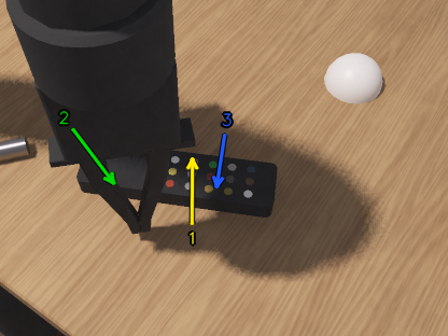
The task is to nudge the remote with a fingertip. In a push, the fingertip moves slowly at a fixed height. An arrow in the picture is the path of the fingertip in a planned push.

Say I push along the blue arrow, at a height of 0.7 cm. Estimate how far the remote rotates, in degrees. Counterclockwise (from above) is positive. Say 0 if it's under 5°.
-19
